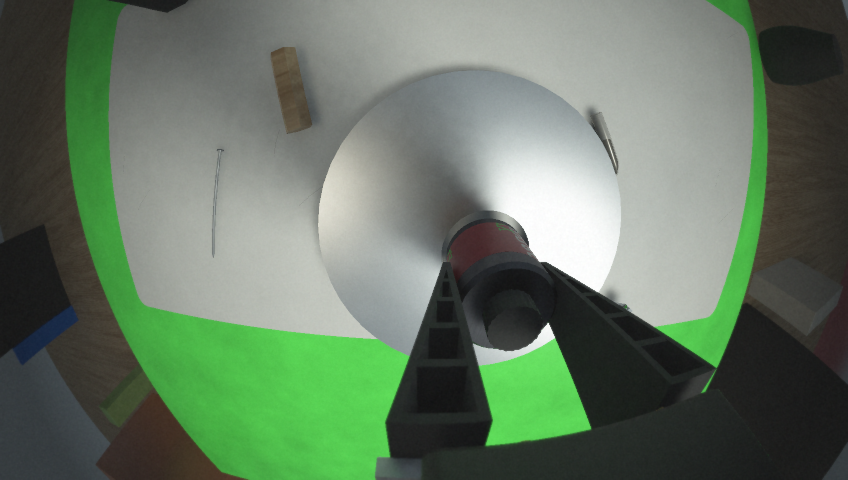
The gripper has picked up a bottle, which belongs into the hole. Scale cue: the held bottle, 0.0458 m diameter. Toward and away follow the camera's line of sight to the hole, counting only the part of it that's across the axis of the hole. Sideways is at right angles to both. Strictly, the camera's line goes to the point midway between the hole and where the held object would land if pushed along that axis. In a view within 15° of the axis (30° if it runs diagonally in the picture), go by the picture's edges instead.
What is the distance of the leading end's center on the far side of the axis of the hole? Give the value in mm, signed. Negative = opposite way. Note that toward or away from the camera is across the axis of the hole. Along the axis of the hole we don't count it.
-3.2

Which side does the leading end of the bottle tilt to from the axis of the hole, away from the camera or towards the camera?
Towards
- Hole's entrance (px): [486, 254]
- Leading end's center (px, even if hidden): [485, 255]
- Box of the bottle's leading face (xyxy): [449, 221, 519, 285]
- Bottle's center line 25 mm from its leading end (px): [494, 276]
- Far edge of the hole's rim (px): [503, 289]
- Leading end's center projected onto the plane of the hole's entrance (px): [483, 251]
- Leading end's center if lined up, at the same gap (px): [488, 258]
